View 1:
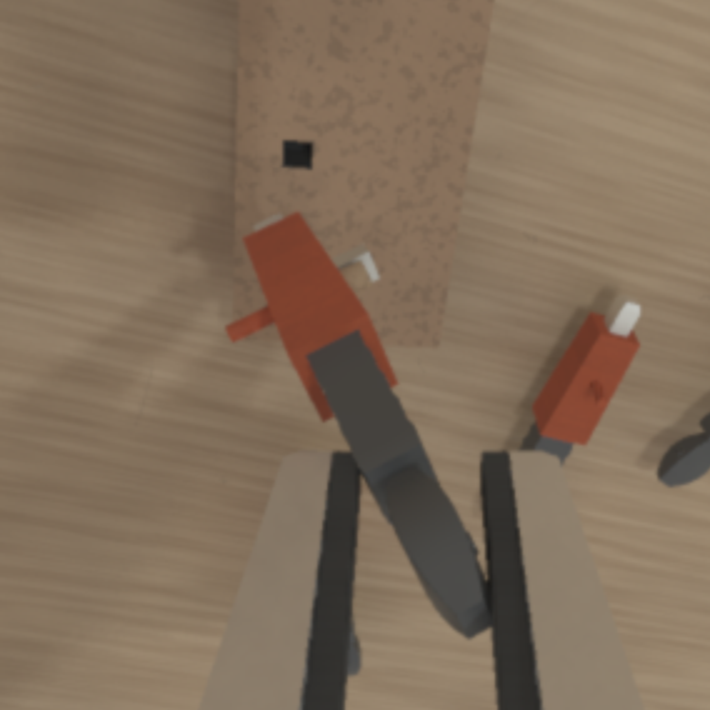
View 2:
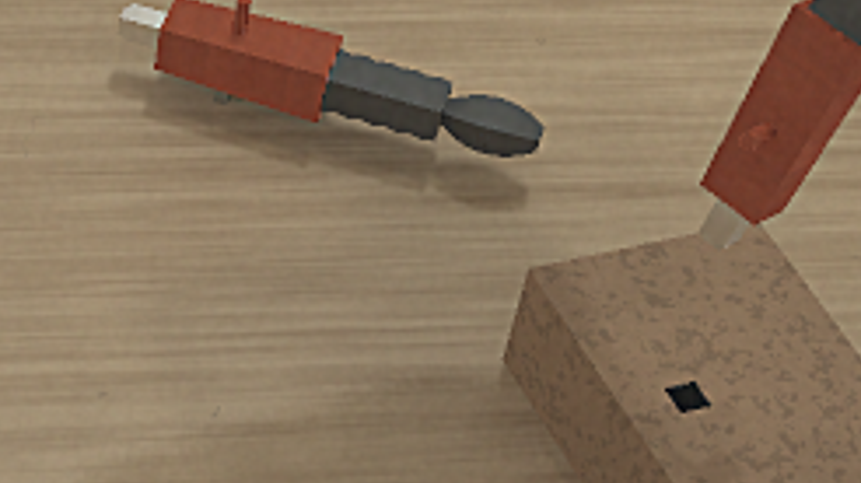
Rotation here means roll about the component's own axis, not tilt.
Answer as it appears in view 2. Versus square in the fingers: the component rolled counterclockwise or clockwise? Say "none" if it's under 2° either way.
Counterclockwise
